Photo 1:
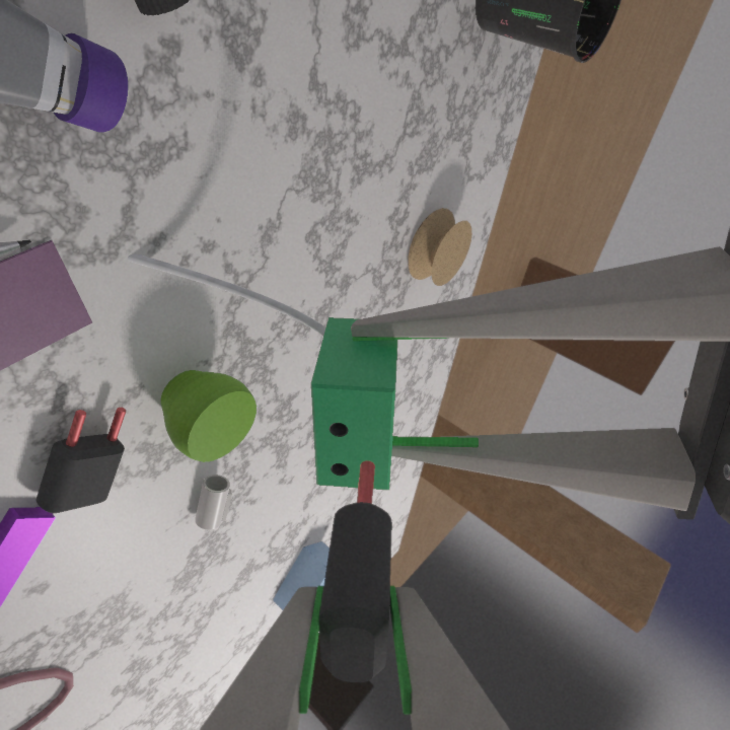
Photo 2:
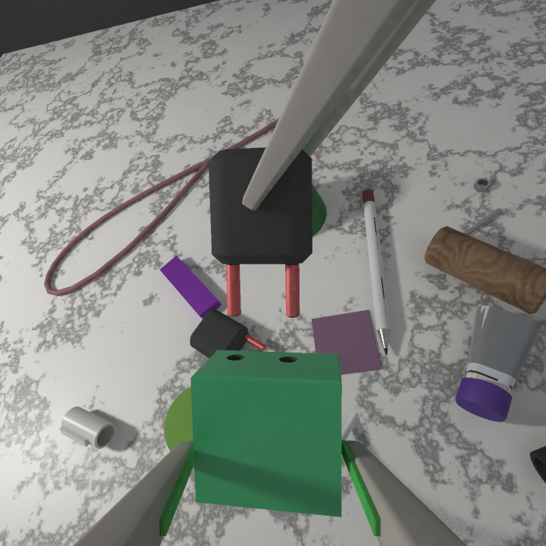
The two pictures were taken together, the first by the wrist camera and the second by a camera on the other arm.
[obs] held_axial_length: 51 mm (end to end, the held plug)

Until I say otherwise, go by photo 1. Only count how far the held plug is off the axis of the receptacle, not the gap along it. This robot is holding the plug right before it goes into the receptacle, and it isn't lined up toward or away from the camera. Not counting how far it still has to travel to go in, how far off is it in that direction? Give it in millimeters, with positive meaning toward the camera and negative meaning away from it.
+4 mm
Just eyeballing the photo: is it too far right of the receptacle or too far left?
It's too far right.
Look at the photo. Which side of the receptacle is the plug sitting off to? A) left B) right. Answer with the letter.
B
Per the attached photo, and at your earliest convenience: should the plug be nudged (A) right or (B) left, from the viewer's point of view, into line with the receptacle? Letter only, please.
B
